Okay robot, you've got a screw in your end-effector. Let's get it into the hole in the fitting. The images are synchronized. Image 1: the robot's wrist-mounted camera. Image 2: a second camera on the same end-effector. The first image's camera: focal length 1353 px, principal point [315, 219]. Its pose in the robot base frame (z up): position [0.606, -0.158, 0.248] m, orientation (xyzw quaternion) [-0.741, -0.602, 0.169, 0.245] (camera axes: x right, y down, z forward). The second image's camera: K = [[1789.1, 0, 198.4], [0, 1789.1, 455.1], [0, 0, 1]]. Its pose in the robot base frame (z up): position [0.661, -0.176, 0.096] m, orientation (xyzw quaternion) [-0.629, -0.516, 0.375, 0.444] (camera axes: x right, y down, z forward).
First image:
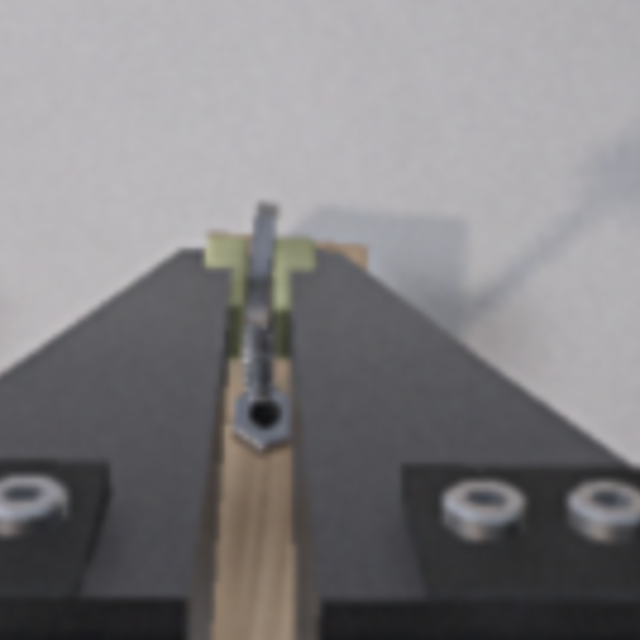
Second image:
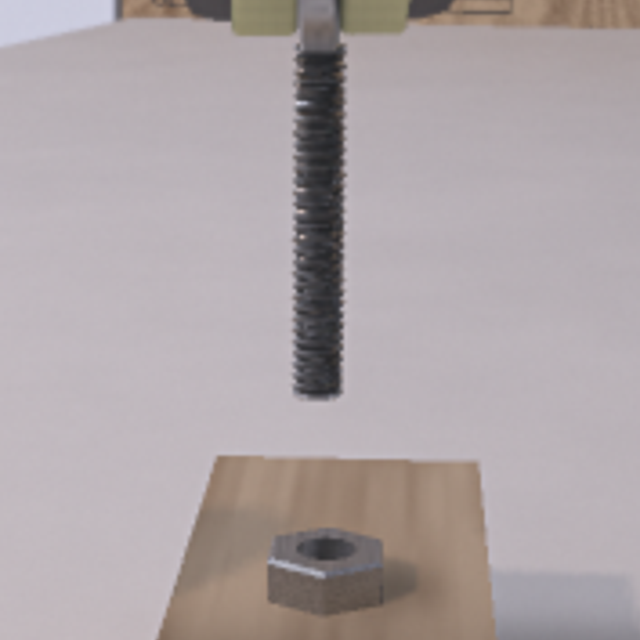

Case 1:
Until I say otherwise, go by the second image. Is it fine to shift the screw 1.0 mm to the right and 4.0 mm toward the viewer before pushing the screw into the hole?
Not yet. That move goes the wrong way. Shift the screw 1.0 mm to the right and 4.0 mm away from the viewer. Then push it straight in.
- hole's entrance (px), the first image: [265, 413]
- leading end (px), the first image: [259, 388]
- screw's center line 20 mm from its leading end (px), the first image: [260, 328]
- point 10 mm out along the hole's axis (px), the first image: [266, 387]
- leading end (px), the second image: [317, 394]
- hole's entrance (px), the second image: [326, 548]
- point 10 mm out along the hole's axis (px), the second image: [327, 454]
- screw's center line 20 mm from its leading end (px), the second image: [319, 184]
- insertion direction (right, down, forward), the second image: [0.01, 0.95, 0.32]
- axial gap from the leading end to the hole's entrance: 17.3 mm
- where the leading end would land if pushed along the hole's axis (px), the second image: [316, 564]
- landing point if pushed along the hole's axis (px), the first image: [258, 433]
